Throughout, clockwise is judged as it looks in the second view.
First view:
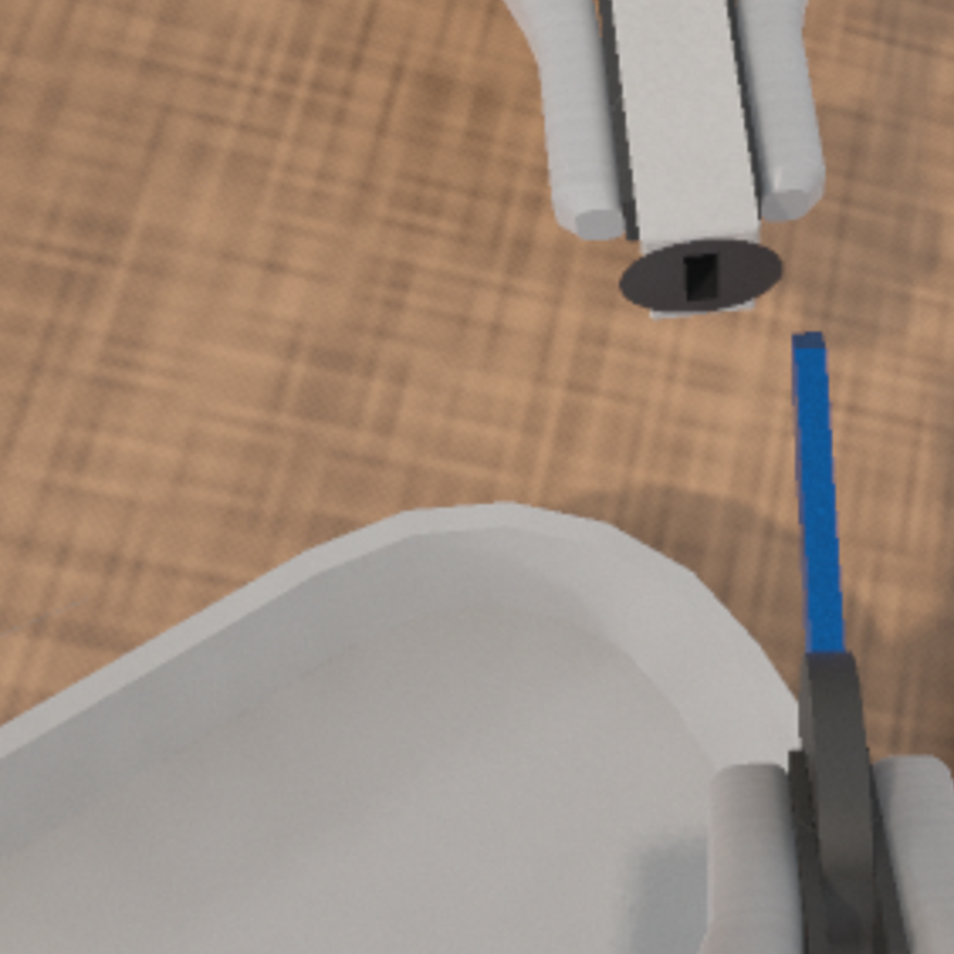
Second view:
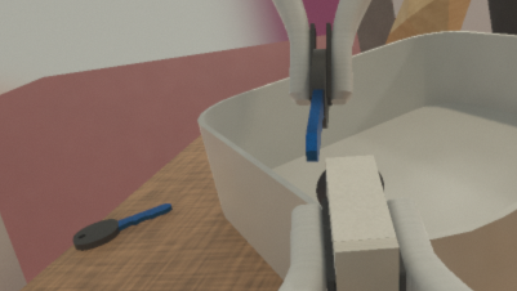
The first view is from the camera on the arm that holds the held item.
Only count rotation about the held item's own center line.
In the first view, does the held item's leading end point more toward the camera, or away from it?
away
